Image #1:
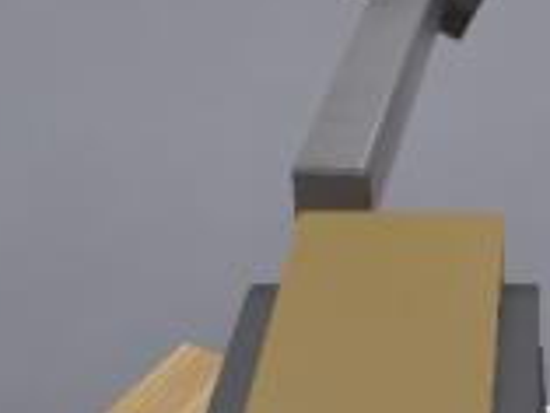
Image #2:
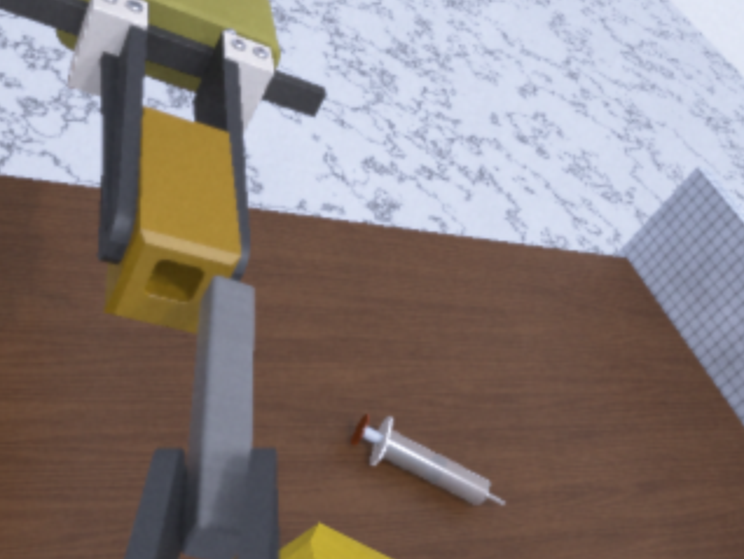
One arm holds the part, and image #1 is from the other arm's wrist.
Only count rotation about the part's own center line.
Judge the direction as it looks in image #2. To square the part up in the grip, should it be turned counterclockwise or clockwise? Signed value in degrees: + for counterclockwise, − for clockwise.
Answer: 25
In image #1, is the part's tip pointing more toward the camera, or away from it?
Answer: toward
